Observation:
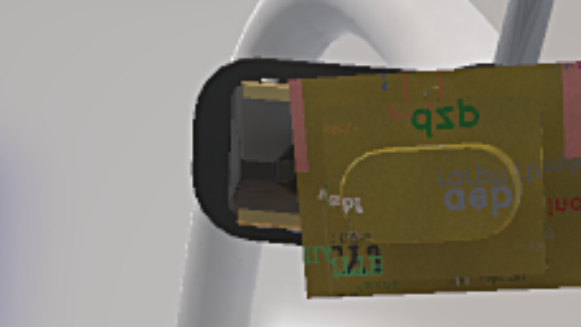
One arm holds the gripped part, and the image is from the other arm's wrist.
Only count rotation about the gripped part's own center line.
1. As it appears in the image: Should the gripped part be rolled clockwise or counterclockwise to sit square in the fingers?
clockwise
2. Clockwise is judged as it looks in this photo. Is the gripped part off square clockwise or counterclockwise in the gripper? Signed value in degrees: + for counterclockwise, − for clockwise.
8
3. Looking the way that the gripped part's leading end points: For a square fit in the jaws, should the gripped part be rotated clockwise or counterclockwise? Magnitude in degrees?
counterclockwise, 8°
